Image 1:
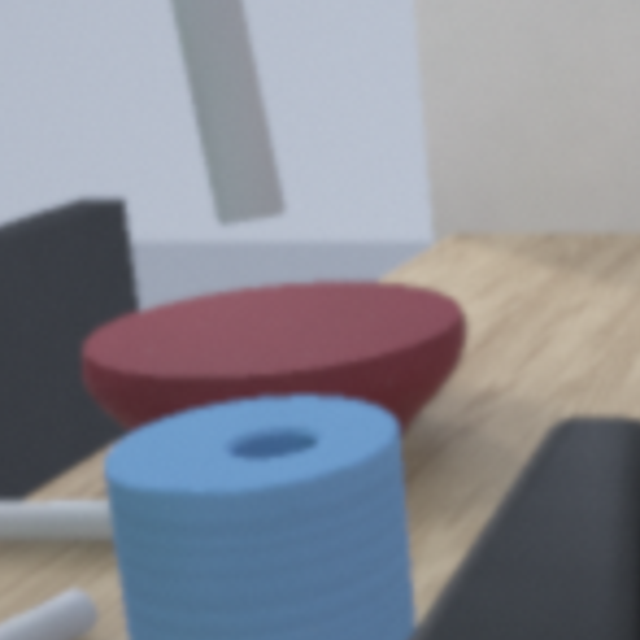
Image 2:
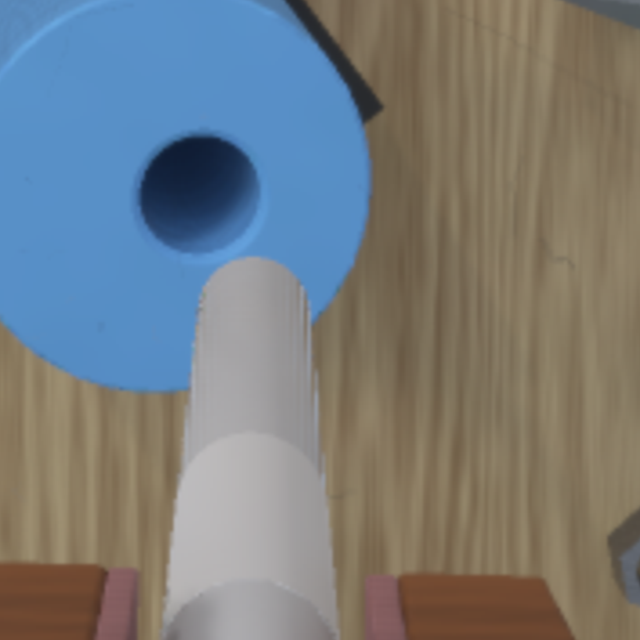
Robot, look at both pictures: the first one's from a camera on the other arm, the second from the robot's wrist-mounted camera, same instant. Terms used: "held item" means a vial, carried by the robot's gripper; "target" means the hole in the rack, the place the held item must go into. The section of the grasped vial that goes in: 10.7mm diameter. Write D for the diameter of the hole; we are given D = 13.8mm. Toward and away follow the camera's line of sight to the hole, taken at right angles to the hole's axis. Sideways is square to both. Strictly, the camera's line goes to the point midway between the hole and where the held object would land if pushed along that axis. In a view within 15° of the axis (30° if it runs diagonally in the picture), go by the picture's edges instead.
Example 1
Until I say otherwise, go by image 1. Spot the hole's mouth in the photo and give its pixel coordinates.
(273, 442)
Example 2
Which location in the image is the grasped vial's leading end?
(252, 220)
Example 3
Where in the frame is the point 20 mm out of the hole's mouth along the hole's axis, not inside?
(260, 324)
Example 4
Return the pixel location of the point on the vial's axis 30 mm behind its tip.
(213, 31)
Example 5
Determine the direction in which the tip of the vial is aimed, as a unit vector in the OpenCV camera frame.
[0.18, 0.98, 0.10]
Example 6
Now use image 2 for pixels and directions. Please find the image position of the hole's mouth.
(201, 197)
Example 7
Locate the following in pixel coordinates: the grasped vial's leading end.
(253, 310)
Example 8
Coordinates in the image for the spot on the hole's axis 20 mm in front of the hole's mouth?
(227, 260)
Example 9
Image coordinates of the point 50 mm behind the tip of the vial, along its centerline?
(251, 501)
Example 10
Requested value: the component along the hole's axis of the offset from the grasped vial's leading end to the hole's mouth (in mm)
37 mm
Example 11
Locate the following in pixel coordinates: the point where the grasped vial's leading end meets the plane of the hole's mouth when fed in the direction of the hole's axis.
(201, 187)
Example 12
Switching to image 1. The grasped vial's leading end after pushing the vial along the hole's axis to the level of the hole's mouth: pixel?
(277, 439)
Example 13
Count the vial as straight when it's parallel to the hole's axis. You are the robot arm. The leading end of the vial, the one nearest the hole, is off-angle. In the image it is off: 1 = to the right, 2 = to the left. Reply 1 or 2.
1
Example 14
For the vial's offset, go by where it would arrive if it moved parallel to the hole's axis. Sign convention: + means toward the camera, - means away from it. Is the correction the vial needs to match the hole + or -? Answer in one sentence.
The correction is +.
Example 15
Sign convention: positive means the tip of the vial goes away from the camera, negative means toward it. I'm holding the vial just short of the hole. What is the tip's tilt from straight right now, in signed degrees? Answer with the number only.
-10
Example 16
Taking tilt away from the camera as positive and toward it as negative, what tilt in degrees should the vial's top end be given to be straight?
-10°
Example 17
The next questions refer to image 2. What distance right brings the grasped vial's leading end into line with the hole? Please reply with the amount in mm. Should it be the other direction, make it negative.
0
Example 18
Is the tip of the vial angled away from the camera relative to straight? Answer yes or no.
yes
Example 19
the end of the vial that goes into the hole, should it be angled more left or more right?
left
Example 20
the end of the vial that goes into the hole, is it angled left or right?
right
